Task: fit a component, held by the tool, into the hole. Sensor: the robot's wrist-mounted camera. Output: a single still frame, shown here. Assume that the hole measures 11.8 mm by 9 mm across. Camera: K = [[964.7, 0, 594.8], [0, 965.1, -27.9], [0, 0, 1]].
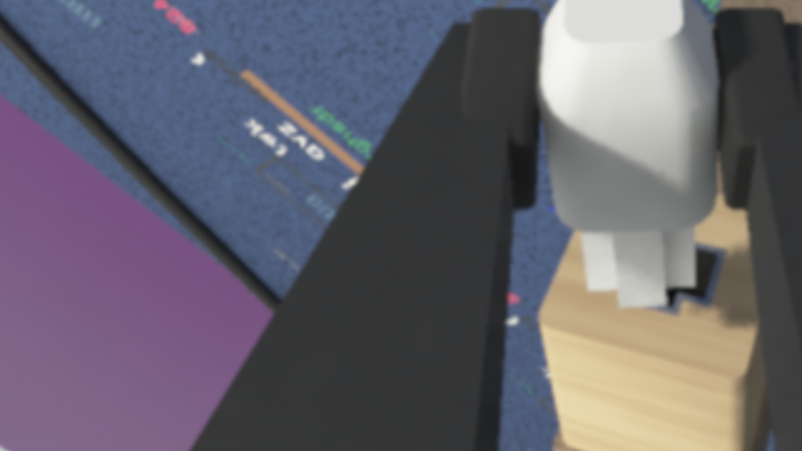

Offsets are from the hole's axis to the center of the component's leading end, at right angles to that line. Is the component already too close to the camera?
Yes

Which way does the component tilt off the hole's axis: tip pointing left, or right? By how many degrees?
Left, 0.4°

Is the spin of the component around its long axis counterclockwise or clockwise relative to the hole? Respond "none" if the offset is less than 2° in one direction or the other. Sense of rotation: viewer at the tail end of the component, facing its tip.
Counterclockwise
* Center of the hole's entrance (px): (665, 264)
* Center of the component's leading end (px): (640, 263)
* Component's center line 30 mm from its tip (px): (626, 68)
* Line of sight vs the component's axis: 35.1°
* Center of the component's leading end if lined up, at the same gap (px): (662, 212)
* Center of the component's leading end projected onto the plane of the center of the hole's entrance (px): (645, 315)
